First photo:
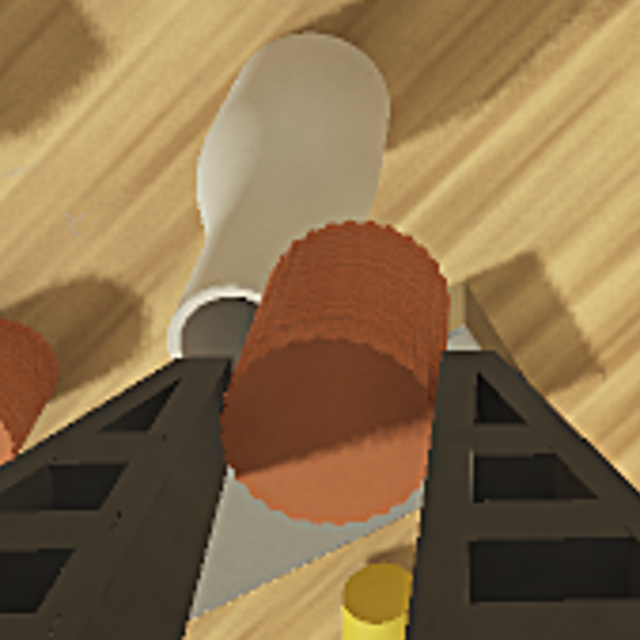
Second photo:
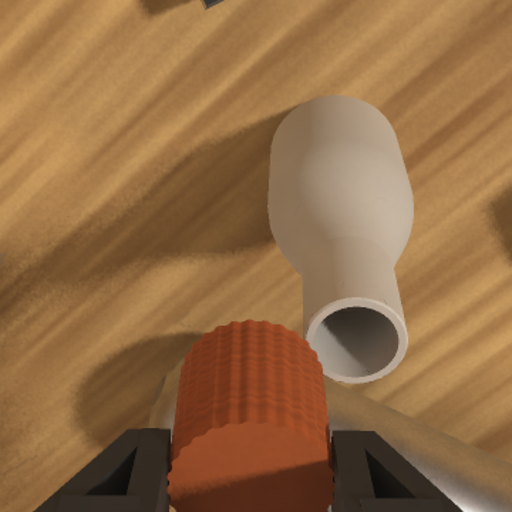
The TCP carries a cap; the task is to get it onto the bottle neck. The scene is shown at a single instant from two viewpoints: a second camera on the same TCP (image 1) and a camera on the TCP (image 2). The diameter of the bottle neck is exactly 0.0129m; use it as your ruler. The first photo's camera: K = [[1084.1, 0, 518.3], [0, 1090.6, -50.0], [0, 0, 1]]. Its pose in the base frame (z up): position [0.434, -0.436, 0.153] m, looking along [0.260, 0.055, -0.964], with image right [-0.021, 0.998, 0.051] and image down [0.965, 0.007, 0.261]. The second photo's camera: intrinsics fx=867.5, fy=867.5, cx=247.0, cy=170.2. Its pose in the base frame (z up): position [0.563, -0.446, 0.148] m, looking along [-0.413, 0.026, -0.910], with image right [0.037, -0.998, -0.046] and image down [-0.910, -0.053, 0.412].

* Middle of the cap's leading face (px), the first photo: (358, 303)
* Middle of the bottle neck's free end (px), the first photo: (233, 343)
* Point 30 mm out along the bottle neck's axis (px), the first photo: (148, 597)
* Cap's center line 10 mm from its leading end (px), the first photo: (343, 368)
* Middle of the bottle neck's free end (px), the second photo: (355, 342)
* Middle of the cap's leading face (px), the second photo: (251, 379)
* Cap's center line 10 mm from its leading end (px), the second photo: (251, 434)
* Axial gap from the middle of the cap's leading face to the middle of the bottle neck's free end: 1.5 mm
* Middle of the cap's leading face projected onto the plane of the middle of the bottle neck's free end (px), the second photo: (252, 372)
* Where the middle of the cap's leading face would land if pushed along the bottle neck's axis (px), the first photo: (359, 294)

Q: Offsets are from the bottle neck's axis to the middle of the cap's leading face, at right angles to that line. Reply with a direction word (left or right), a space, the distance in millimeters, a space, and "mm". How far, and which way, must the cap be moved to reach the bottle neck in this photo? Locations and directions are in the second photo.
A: right 13.0 mm

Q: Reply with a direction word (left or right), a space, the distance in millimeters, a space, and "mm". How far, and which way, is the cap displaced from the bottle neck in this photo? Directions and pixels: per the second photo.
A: left 13.0 mm

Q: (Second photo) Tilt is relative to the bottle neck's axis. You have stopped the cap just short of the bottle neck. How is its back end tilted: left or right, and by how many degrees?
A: Right, 2°

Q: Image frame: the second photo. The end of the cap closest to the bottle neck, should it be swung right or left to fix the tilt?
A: It should be swung right.

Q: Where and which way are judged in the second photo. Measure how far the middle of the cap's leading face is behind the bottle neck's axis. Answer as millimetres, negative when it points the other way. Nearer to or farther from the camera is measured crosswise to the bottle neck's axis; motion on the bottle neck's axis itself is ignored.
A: 4.3

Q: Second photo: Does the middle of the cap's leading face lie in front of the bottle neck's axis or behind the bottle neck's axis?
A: Behind

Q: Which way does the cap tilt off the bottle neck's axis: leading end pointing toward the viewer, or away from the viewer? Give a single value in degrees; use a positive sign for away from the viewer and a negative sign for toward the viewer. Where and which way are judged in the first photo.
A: -1
